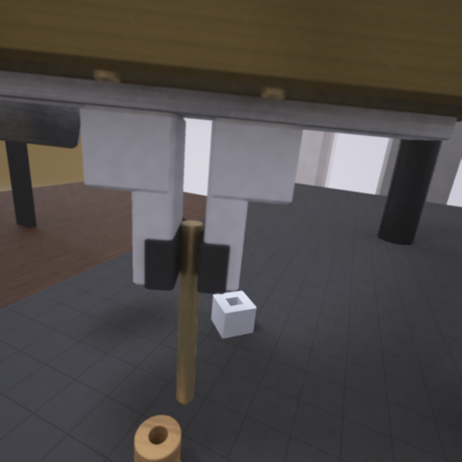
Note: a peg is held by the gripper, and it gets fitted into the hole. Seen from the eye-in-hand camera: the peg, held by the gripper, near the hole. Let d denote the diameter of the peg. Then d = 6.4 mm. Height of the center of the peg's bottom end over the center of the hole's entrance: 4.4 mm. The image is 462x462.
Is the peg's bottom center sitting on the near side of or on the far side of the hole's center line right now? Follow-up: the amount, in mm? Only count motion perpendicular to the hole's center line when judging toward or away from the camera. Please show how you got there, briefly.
Bottom at [184, 403], hole at [158, 434]
Gap along the axis ≈ 4.4 mm
Pushed straight in, it lands at [184, 412]
Its miss has a component of 20.2 px to the far side
Scale that way ≈ 2.57 px/mm
Offset = 20.2 / 2.57 = 7.9 mm
Final answer: far side, 7.9 mm
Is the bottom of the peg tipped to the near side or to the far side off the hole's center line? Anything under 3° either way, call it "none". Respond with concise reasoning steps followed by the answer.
Bottom at [184, 403]
50 mm back along its center line: [189, 283]
If it were straight, that would be at [191, 285]
The difference has a component of 1.6 px to the far side
At about 1.51 px/mm, that's 1.6 / 1.51 = 1.1 mm
Its top leans asin(1.1 / 50) = 1° that way, so its bottom points to the near side
Final answer: none
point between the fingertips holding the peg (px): [189, 273]
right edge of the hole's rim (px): [168, 434]
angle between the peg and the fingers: 1°
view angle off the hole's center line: 37°
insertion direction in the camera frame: [-0.09, 0.95, 0.31]
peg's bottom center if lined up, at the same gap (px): [158, 425]
